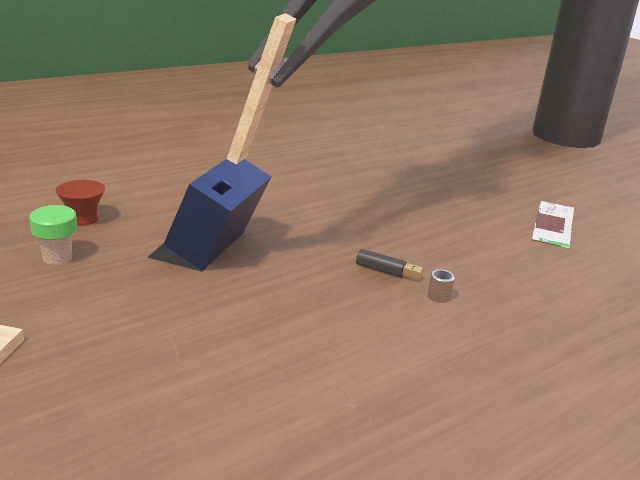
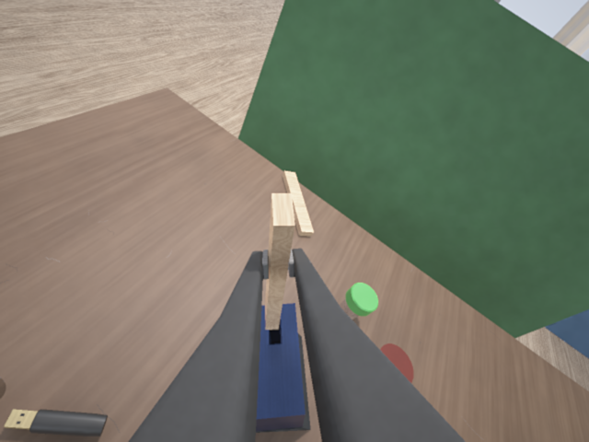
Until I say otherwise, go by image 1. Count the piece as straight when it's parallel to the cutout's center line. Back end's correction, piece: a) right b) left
a
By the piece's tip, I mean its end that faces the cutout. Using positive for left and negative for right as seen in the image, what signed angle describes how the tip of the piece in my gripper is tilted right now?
-5°
